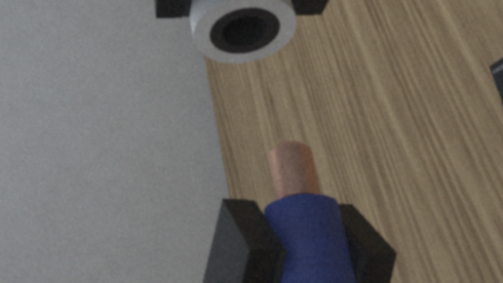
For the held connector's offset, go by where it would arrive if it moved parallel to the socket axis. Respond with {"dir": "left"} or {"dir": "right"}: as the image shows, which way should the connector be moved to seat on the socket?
{"dir": "left"}
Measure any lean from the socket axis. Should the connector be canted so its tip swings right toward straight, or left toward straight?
Left
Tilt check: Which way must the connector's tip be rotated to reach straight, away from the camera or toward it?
The tip must be rotated 4° away from the camera.
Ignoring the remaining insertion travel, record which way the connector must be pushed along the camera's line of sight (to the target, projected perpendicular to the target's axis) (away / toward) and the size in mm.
Toward, 21 mm
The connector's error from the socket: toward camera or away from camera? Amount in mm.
Away from camera, 21 mm.
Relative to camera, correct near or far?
Near
